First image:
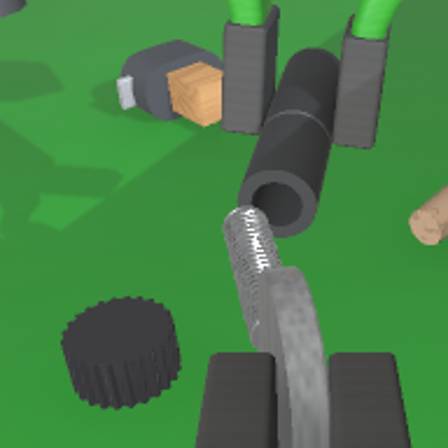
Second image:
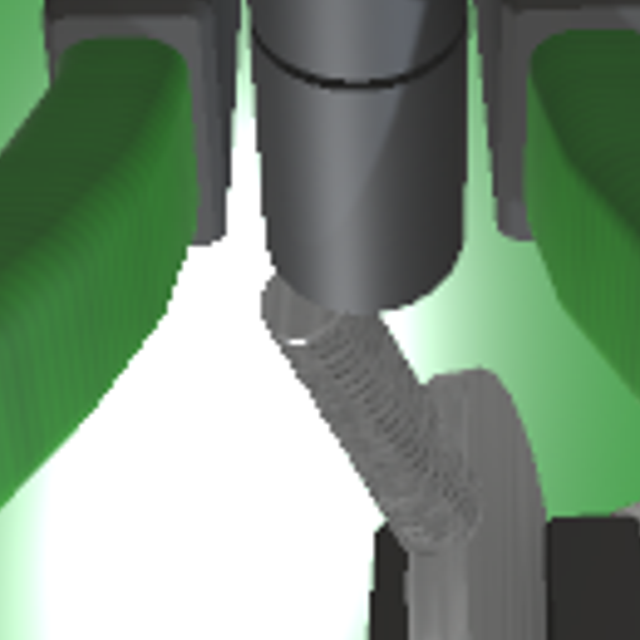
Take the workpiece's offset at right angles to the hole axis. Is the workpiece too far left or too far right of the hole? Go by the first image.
left
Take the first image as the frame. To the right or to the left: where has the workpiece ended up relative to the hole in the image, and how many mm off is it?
To the left, 3.3 mm
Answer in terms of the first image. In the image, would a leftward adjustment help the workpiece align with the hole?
No
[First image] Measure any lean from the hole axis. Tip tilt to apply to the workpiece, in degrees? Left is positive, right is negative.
-19°
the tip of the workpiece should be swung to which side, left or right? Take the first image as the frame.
right
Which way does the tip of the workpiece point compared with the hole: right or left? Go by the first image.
Left
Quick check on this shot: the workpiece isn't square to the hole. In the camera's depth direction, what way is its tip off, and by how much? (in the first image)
Away from the camera, 6°
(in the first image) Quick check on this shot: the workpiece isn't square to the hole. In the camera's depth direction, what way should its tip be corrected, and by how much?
Toward the camera, 6°
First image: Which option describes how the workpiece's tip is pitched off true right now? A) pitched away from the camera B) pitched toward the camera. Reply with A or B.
A
